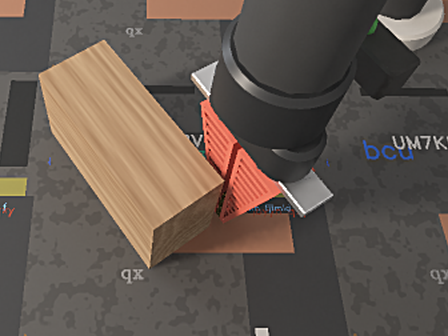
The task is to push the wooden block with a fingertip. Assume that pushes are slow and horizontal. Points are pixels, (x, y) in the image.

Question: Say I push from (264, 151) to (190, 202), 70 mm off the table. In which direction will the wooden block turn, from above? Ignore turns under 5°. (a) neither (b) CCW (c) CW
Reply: c
